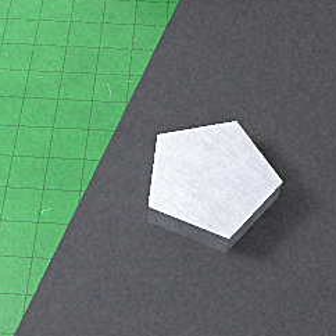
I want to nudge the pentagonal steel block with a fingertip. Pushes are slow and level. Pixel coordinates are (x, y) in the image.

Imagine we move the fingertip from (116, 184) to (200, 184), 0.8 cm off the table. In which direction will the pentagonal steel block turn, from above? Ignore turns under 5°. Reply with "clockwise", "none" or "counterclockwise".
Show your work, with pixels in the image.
In the image, it goes mostly right.
The center of mass is at (209, 183).
The push's line passes through the center of mass.
Pushing right, through the center of mass, slides it with almost no turn.
Answer: none
